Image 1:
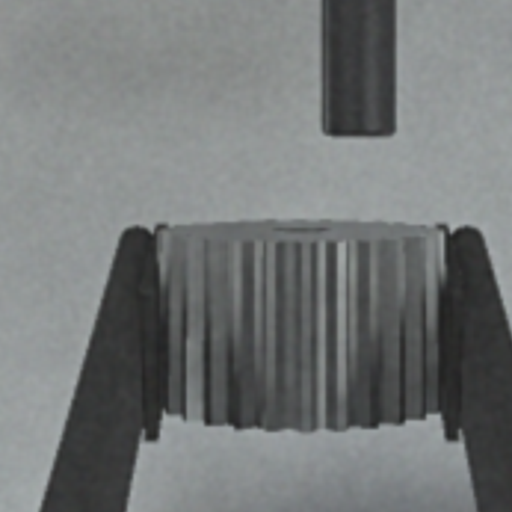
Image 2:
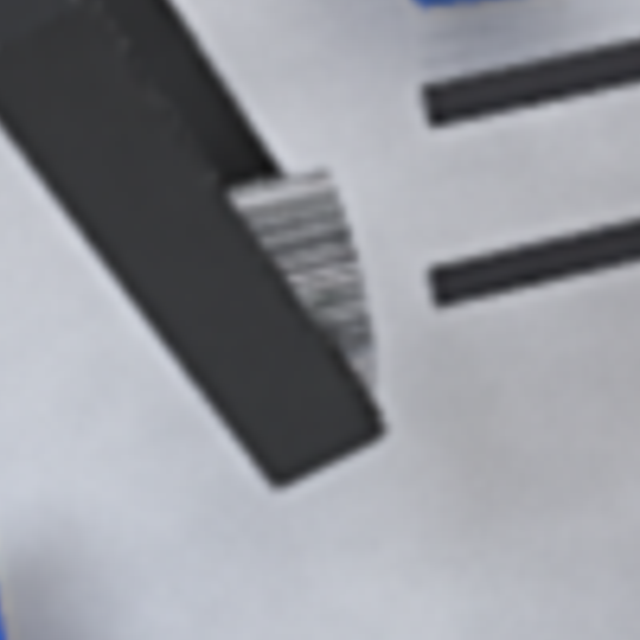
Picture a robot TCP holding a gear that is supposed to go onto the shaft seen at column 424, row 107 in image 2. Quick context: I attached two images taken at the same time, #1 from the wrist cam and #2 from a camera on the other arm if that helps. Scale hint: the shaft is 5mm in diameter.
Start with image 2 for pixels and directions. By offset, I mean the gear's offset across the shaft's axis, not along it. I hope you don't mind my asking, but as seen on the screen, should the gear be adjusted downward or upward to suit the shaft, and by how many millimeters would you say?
Upward, 16.4 mm
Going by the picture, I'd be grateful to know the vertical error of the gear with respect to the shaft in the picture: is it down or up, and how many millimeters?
Down, 16.4 mm
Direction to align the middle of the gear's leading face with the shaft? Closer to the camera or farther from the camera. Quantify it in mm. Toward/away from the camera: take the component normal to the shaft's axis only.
24.1 mm closer
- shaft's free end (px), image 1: [361, 137]
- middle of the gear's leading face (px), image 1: [301, 229]
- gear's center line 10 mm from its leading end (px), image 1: [301, 343]
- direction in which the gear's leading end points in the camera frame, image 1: [0.00, -1.00, 0.09]
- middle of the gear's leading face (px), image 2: [349, 280]
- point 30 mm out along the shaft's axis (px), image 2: [146, 168]
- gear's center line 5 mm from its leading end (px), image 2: [306, 290]
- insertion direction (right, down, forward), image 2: [0.96, -0.18, 0.22]
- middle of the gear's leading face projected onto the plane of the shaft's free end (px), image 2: [420, 263]
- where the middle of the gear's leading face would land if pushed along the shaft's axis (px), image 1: [301, 135]
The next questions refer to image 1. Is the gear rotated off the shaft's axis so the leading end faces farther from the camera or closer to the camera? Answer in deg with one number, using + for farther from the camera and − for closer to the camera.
-1
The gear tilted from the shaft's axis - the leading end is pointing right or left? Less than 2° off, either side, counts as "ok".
ok
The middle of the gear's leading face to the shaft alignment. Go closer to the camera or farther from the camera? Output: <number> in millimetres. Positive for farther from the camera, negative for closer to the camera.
-28.8
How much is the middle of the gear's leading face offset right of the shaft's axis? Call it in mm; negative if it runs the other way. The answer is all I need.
-4.7
